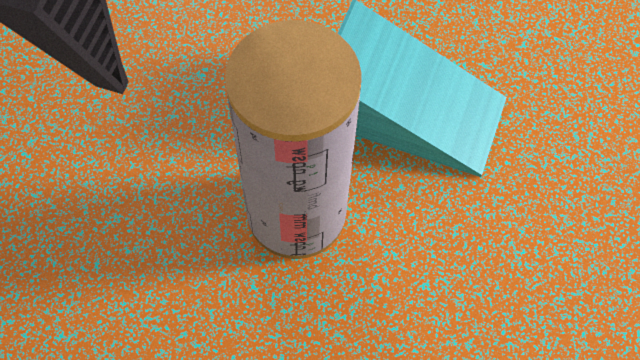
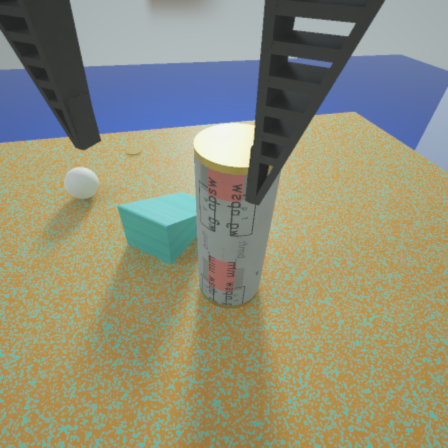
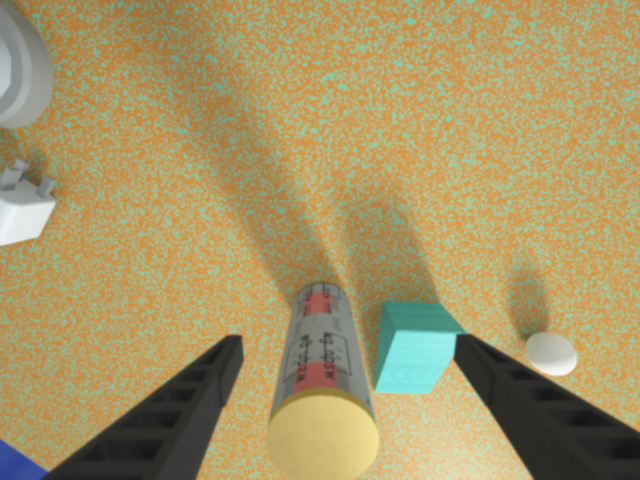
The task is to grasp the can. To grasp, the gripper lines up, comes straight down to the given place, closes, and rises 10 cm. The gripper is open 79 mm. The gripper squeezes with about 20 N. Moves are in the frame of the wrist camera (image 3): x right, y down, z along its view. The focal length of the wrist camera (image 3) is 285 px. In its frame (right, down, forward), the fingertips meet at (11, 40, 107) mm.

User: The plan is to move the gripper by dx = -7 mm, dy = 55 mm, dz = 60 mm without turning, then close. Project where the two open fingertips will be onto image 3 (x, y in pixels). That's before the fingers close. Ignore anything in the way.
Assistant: (258, 403) and (393, 402)

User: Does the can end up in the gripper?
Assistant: Yes.
